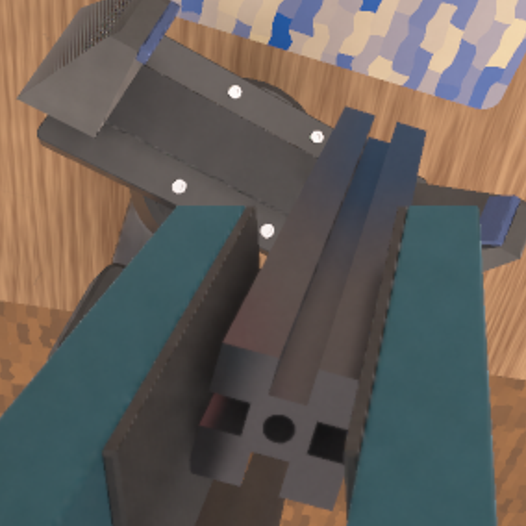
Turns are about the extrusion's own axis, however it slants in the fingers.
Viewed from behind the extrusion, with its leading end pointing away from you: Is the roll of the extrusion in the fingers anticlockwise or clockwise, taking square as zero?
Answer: Clockwise
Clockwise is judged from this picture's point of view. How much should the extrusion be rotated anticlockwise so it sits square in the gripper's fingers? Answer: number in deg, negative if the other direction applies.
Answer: 17.8
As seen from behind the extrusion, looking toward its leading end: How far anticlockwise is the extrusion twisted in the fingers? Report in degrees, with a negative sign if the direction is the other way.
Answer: -17.8
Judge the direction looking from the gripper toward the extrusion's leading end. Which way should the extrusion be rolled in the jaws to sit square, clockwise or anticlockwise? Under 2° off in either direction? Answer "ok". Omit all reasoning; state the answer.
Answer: Anticlockwise
